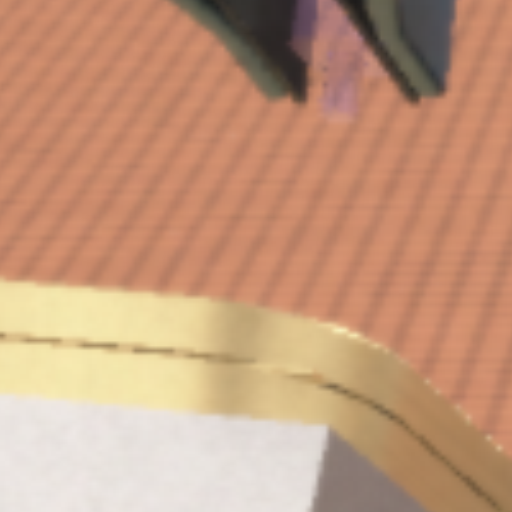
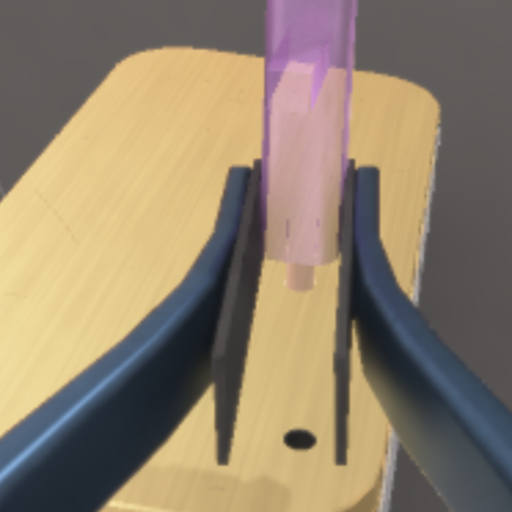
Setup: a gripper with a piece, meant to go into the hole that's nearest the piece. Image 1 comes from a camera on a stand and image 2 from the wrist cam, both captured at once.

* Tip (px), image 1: [337, 116]
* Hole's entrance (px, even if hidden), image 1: [308, 358]
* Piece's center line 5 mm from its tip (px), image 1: [345, 68]
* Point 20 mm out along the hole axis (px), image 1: [350, 165]
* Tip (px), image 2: [300, 284]
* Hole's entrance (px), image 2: [299, 439]
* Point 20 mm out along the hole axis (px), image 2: [313, 310]
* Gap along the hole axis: 24.4 mm
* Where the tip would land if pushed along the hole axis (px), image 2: [283, 444]
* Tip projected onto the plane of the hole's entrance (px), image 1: [284, 351]

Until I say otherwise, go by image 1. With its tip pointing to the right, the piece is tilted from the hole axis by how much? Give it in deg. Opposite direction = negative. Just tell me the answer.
+3
